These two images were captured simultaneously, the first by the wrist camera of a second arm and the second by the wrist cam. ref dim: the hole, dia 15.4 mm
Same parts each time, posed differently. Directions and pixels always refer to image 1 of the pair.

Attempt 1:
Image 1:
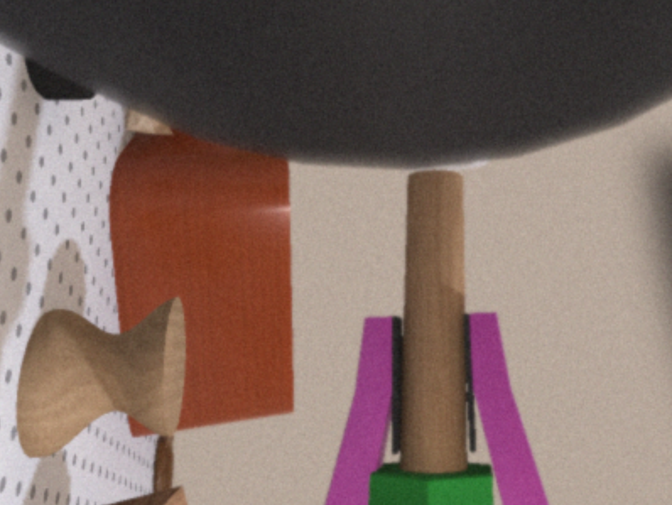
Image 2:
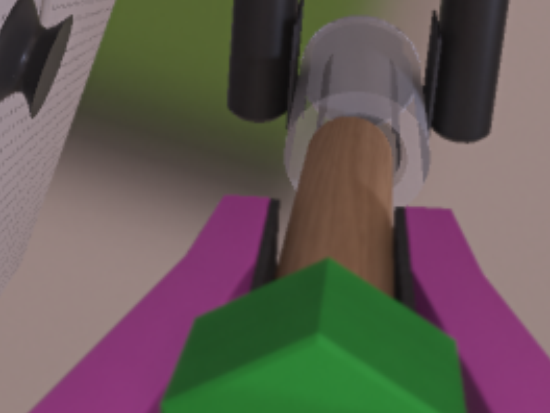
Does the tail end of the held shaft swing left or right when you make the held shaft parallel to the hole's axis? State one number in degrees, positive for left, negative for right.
-2

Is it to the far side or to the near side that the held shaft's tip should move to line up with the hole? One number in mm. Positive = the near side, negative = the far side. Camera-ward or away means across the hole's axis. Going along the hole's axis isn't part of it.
-2.1

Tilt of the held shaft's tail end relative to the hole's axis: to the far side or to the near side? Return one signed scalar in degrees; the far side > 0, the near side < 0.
-10

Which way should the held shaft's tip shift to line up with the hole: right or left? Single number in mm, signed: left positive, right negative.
-1.4

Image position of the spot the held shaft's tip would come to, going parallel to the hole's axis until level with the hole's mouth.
x=435, y=163

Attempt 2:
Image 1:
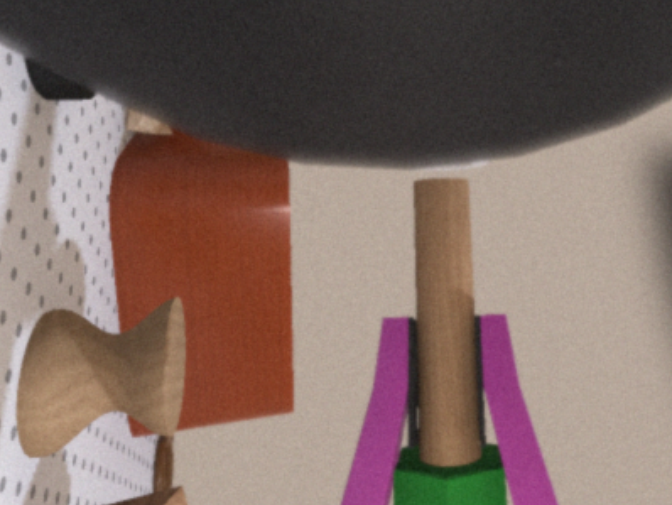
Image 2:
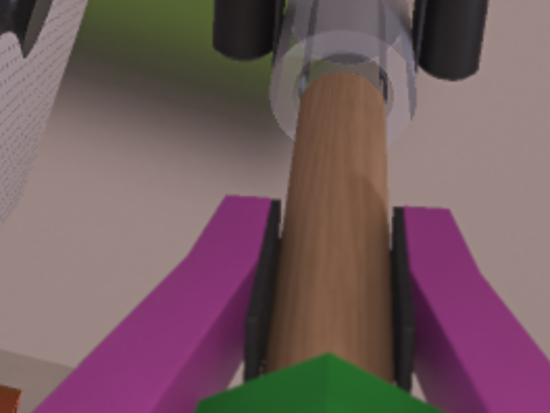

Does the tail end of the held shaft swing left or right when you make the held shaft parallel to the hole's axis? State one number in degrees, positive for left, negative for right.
0

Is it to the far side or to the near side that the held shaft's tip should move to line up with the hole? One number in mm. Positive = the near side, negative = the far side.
0.0

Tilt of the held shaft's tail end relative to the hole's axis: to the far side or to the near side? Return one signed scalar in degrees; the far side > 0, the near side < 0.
0

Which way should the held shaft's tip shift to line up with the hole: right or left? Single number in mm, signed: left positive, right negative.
0.0

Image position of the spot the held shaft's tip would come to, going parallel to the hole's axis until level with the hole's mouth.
x=440, y=164

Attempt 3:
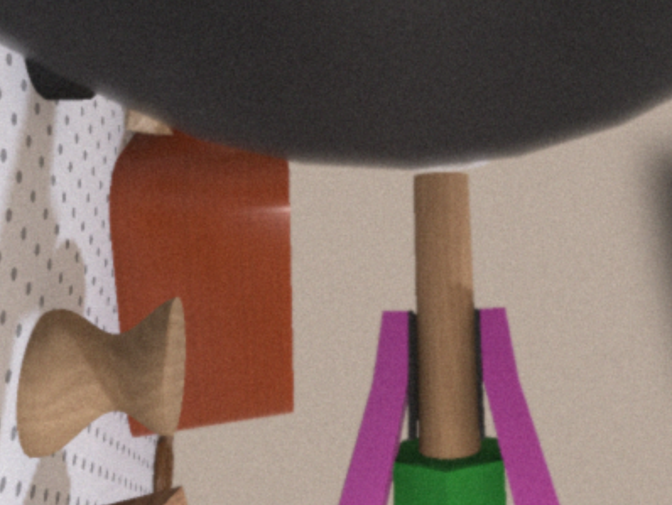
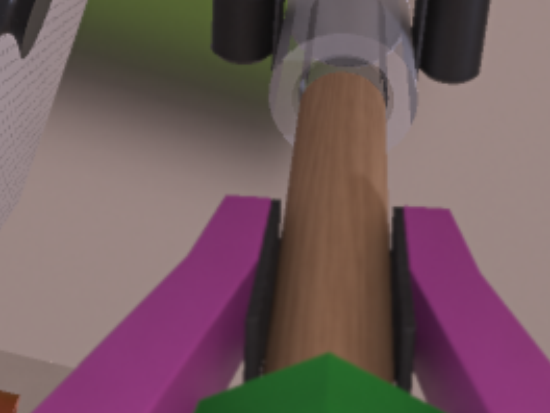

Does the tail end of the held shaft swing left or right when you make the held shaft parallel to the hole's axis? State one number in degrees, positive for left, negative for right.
0

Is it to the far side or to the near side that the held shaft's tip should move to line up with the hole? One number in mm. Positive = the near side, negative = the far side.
0.1

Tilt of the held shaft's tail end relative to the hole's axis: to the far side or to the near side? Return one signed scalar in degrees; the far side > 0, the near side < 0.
0

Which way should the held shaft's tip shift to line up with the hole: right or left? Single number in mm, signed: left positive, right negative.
0.0

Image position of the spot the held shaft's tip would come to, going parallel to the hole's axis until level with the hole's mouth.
x=440, y=164

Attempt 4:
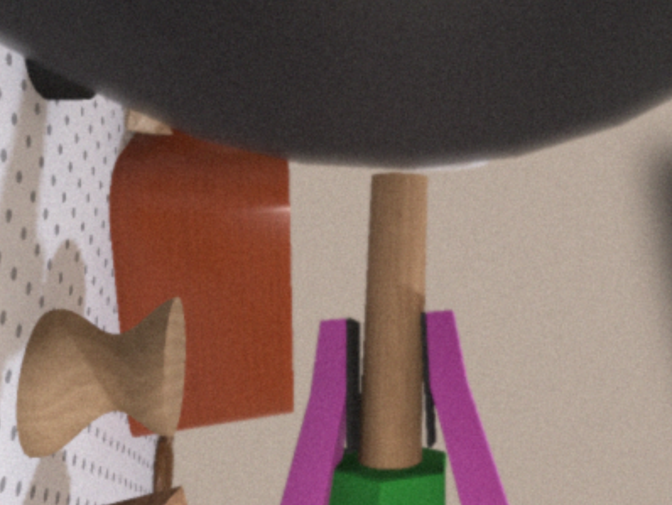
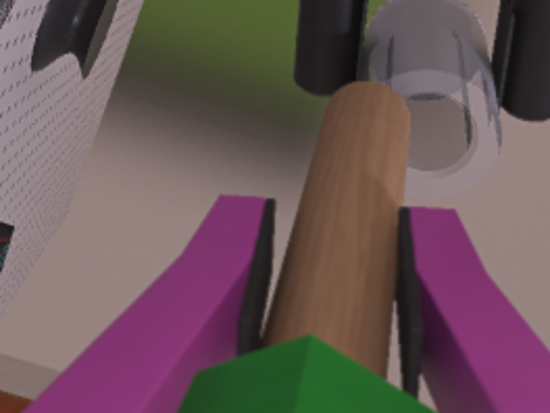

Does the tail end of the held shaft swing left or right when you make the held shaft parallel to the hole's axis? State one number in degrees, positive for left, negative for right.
-3

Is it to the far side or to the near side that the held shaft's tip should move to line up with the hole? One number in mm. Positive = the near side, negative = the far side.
-3.2

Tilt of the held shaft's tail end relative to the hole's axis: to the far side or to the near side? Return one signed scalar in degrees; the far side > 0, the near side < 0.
-1

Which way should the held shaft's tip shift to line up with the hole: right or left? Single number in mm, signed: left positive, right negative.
-10.7

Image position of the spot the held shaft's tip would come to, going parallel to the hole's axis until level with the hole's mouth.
x=399, y=163

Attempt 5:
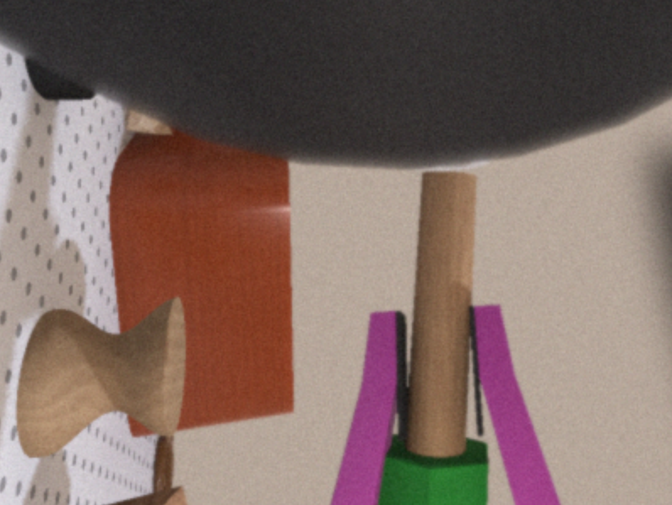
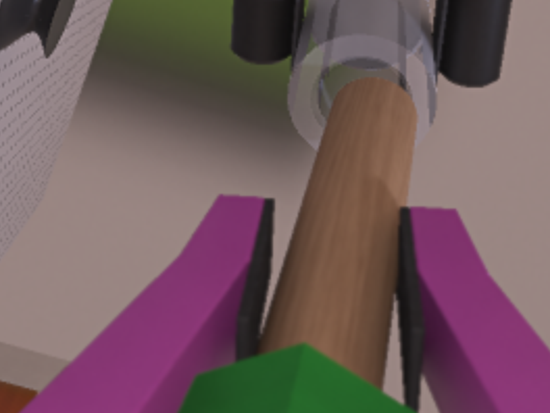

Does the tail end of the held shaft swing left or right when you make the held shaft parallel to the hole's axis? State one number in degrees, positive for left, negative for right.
-5

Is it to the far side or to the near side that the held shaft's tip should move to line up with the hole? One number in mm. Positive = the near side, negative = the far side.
0.7

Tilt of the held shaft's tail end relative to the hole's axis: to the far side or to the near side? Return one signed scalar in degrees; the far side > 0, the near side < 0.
0

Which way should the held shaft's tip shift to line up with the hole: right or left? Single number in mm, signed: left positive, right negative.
2.2

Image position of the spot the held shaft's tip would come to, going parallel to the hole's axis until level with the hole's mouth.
x=449, y=164
